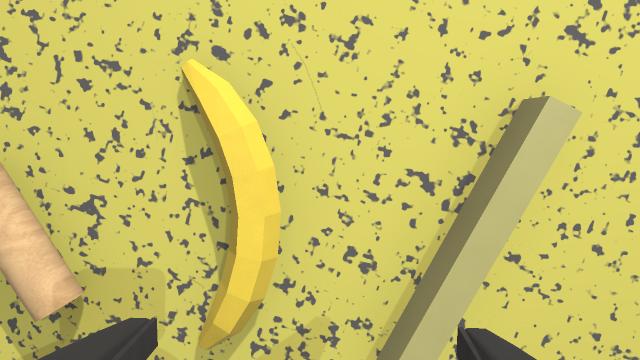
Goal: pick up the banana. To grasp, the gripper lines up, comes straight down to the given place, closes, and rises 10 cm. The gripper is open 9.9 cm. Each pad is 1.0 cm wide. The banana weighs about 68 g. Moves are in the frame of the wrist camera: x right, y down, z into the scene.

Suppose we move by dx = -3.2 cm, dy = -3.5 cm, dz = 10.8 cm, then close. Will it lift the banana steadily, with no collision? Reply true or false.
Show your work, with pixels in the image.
Open fingertips: (173, 206) and (341, 209)
Their height above the table: 0.5 cm
Way in: clear.
The fingers overlap it by 2.0 cm from their tips.
Width at the pads: 2.8 cm
Once gripped, the pads press on it head-on.
Weight: about 68 g
Center of mass: (240, 212), 0.9 cm horizontally from the middle of where it's gripped
The pads can hold that.
Answer: true

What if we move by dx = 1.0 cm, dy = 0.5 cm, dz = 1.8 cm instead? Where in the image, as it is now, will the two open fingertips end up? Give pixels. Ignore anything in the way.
(202, 327) and (469, 335)

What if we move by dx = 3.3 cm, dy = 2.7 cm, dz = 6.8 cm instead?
(277, 337) and (480, 343)

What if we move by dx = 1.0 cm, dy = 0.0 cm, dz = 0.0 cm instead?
(188, 331) and (487, 340)
